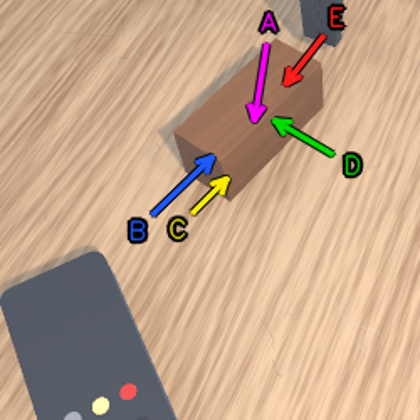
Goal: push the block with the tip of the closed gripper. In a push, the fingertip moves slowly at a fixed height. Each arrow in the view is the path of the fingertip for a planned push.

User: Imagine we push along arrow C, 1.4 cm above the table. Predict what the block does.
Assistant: It slides along with almost no turn.
